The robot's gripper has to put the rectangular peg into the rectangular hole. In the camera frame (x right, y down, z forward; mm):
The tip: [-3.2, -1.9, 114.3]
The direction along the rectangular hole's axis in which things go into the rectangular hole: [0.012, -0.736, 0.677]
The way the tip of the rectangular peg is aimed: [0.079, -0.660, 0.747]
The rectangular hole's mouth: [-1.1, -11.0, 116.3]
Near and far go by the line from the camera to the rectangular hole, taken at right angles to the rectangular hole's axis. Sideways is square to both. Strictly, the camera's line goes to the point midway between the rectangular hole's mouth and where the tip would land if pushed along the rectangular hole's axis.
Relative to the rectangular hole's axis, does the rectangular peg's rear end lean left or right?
left

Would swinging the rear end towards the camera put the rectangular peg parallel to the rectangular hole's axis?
no

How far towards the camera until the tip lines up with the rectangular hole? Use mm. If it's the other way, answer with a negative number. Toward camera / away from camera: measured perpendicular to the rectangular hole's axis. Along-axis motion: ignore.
4.8
